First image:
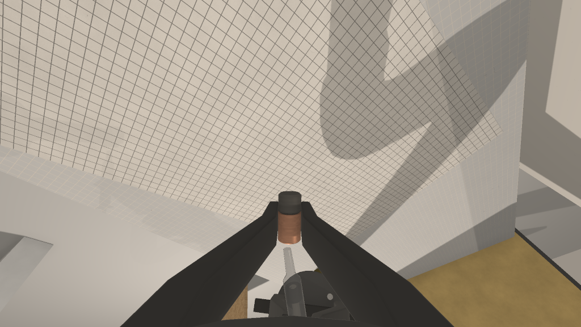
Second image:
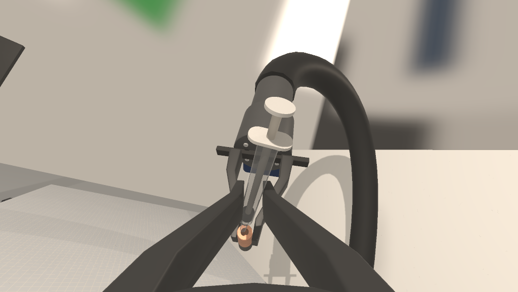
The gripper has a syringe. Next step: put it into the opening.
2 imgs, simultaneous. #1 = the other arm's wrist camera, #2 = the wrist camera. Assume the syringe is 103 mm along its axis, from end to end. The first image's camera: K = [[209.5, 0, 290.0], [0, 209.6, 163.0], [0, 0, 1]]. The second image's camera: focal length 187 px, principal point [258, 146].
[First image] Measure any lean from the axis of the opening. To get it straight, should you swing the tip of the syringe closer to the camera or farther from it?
closer
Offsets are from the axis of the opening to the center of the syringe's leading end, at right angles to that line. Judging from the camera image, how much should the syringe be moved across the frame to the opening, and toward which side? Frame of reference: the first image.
1.1 mm toward the right
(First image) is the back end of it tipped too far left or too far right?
right
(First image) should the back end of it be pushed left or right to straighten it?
left
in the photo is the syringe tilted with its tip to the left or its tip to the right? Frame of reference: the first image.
left
